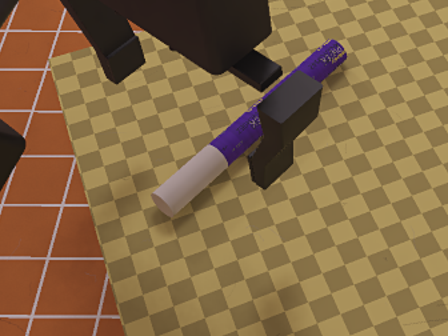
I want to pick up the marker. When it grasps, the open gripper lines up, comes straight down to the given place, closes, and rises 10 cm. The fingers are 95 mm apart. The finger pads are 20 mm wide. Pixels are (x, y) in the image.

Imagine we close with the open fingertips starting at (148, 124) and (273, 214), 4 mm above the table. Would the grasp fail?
No
